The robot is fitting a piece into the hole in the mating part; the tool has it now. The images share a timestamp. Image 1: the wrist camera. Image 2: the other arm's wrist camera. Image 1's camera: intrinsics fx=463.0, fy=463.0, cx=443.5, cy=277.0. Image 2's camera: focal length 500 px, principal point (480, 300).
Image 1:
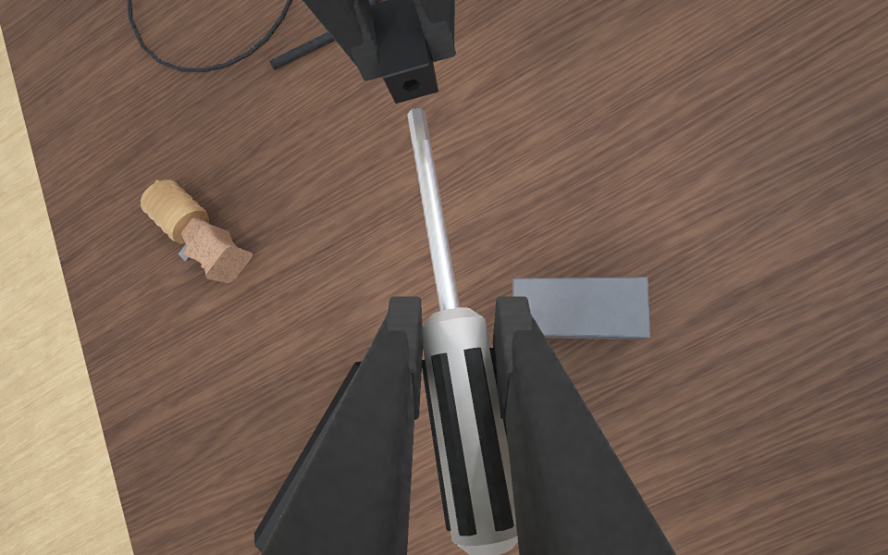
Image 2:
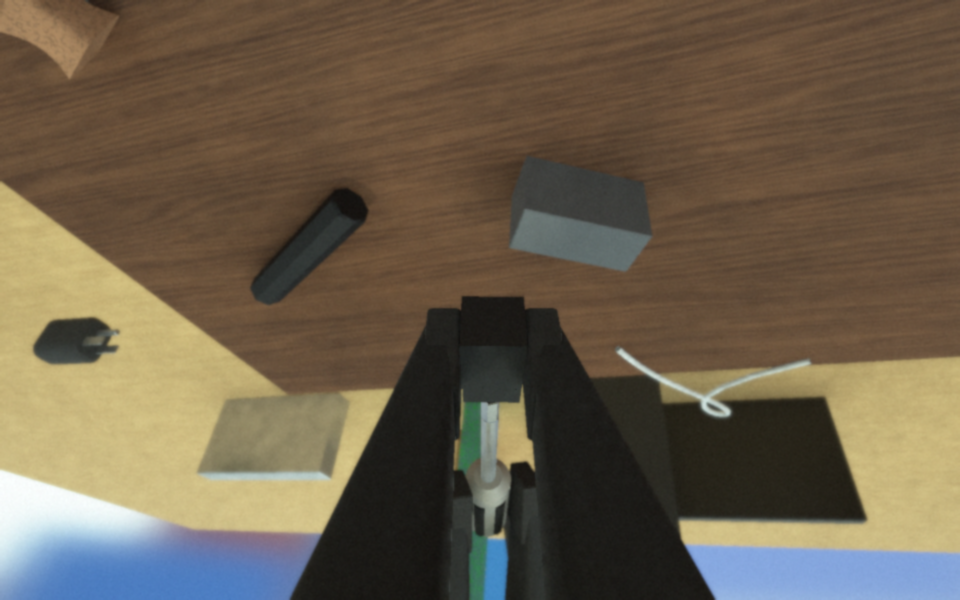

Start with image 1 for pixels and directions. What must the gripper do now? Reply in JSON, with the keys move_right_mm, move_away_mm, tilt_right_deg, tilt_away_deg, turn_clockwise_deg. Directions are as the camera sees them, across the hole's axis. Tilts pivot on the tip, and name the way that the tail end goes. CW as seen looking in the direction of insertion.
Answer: {"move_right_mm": 0.0, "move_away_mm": 0.0, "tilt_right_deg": 0, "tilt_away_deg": 0, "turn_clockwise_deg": -13}
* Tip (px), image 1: (416, 112)
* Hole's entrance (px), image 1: (411, 85)
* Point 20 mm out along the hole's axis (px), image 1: (422, 149)
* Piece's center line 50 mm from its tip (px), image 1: (446, 289)
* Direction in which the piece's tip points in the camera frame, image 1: [-0.16, -0.95, 0.27]
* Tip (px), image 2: (490, 396)
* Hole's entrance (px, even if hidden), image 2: (491, 379)
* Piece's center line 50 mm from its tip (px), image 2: (488, 469)
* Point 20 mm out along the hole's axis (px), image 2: (489, 416)
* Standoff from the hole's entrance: 8.6 mm
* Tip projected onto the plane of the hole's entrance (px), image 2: (491, 379)
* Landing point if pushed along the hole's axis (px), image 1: (411, 85)
